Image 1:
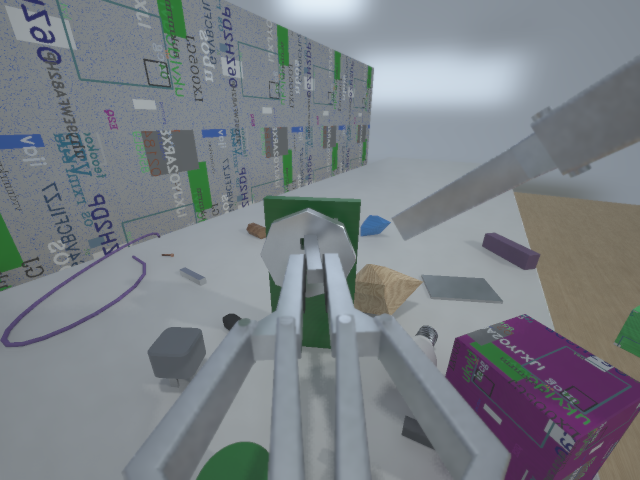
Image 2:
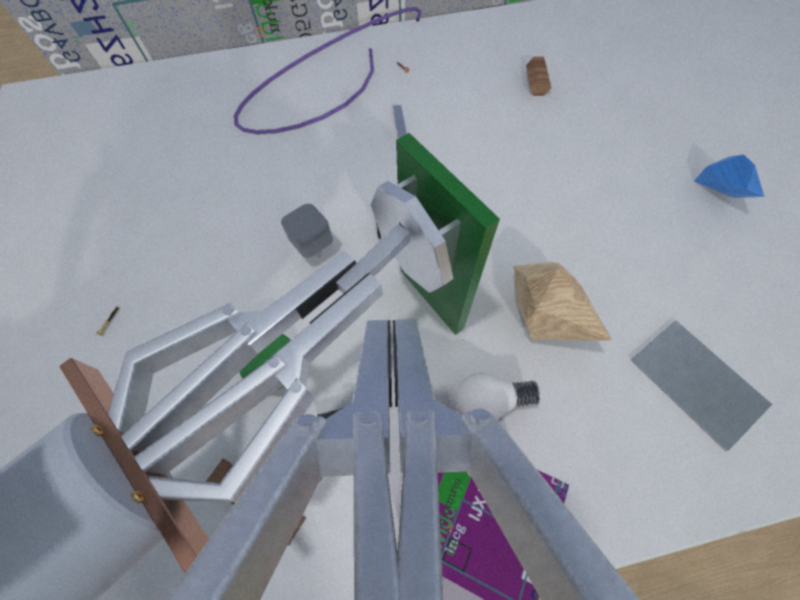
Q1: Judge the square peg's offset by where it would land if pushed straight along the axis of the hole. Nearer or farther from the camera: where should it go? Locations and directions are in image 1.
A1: farther

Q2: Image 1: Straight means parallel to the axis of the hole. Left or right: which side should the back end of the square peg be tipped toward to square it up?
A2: Left

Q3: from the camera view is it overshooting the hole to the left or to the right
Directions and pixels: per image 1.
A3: to the right

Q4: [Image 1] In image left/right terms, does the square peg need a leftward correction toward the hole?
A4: Yes
